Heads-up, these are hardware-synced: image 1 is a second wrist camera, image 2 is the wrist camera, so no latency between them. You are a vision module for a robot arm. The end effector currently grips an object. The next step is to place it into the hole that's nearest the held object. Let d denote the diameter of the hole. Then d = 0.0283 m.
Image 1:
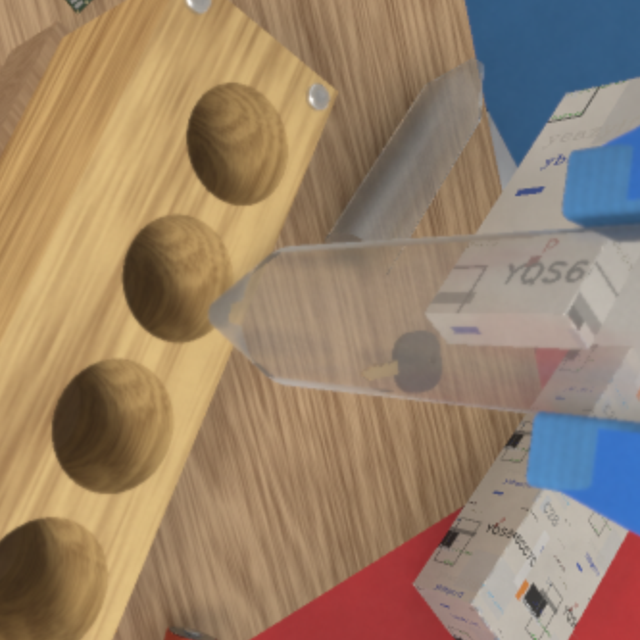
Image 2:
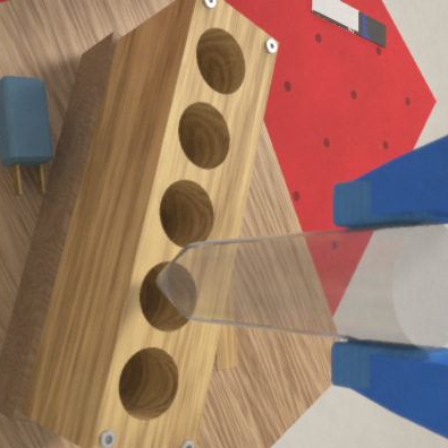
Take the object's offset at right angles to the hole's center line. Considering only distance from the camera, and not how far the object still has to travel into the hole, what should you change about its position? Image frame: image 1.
Move it closer to the camera
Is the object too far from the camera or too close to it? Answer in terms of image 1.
Too far from the camera, by 6.0 mm.
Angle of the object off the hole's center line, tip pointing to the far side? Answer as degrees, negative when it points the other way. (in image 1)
-3
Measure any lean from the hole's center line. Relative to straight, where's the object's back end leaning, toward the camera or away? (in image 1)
It's leaning away from the camera.
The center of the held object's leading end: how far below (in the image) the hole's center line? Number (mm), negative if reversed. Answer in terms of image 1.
7.9
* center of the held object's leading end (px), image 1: (221, 313)
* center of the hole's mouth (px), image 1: (180, 278)
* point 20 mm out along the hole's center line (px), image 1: (230, 276)
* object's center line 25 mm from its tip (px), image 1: (297, 315)
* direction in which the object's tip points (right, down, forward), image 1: [-0.63, 0.00, 0.78]
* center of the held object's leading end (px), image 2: (163, 280)
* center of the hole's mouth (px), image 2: (169, 296)
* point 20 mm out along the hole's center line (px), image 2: (201, 298)
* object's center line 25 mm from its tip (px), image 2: (202, 281)
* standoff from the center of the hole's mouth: 6.9 mm
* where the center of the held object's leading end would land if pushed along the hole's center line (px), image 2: (153, 280)
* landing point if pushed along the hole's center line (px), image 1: (204, 313)
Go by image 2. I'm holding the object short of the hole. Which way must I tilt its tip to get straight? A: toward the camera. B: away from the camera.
A
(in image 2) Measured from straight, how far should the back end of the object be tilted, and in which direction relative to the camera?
4°, away from the camera
